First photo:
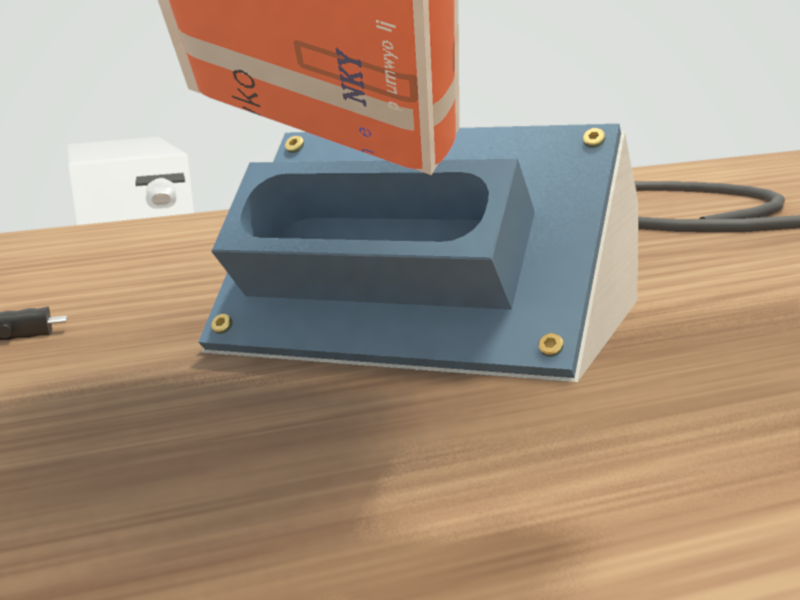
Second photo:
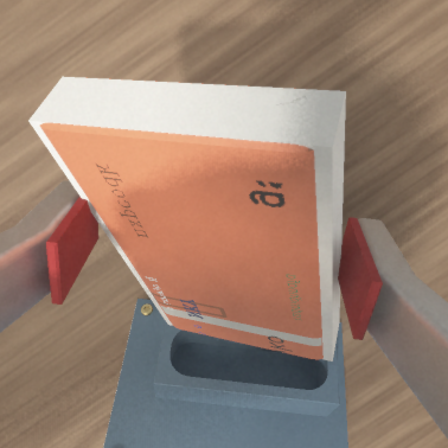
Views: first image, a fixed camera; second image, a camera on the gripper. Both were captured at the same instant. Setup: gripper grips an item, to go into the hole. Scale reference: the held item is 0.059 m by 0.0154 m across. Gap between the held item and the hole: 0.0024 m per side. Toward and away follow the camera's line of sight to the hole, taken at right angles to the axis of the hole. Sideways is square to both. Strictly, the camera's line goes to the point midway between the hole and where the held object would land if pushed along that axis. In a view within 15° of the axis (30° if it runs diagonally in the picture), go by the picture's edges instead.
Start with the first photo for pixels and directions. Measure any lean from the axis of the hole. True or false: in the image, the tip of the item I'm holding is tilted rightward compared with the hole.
False
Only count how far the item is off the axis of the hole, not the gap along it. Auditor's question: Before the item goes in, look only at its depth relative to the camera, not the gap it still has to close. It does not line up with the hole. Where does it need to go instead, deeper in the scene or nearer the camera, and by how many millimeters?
Deeper in the scene, 2.7 mm
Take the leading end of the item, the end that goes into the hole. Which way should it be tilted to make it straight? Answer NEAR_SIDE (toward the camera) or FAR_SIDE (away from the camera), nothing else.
NEAR_SIDE
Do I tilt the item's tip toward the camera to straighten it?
Yes.
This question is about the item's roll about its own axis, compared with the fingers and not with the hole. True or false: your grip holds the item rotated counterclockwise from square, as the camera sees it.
False
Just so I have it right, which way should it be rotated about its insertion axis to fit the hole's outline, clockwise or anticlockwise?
Anticlockwise
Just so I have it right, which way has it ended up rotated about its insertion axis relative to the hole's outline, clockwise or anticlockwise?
Clockwise
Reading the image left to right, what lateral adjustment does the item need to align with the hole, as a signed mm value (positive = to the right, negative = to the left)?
-3.0 mm
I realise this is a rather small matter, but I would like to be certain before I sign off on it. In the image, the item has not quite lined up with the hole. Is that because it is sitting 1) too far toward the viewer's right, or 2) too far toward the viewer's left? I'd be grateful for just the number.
1
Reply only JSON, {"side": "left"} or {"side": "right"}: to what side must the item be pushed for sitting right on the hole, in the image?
{"side": "left"}
